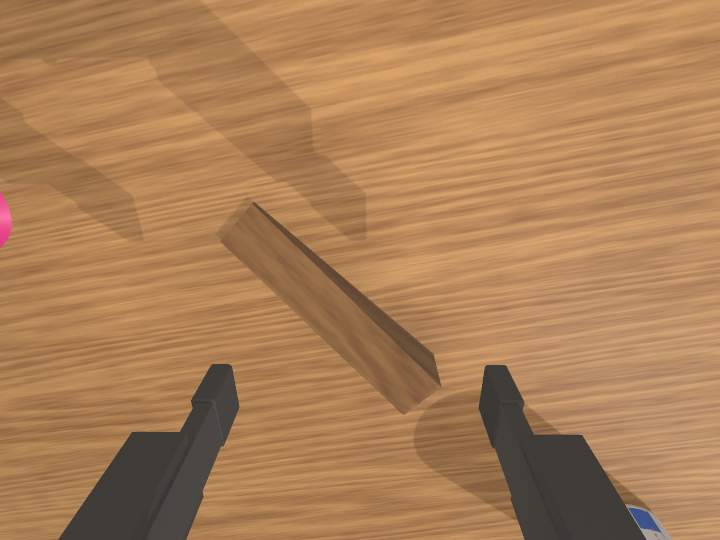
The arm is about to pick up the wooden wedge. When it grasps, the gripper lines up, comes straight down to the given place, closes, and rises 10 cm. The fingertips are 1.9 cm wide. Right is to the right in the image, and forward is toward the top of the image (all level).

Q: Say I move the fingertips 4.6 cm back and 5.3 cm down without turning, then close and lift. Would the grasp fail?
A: Yes.
